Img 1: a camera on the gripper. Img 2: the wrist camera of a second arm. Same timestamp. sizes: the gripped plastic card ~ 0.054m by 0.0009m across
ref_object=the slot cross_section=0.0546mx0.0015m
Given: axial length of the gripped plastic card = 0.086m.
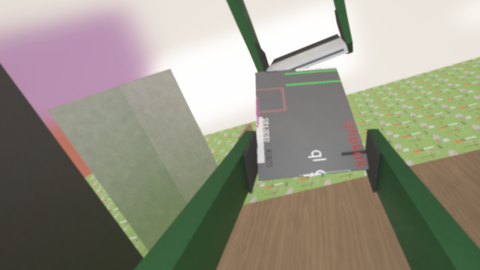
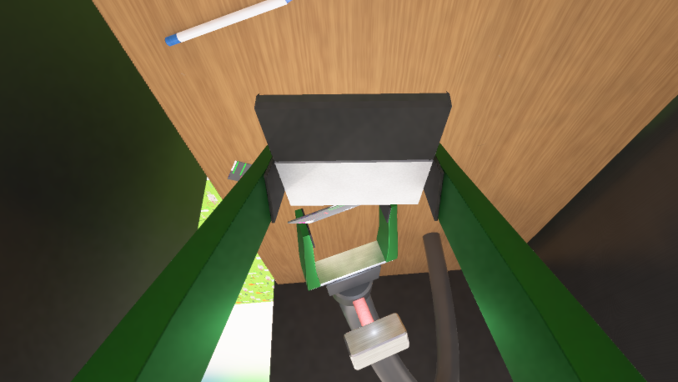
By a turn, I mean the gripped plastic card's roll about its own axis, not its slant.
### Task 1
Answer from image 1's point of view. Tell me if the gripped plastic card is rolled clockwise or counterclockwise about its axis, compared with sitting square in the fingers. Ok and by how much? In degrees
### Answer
clockwise, 2 deg
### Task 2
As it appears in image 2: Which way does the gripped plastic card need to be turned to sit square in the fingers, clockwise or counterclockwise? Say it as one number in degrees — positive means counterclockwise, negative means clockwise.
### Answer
-2
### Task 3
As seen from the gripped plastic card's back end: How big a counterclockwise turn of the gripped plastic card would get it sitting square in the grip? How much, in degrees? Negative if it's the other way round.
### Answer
2
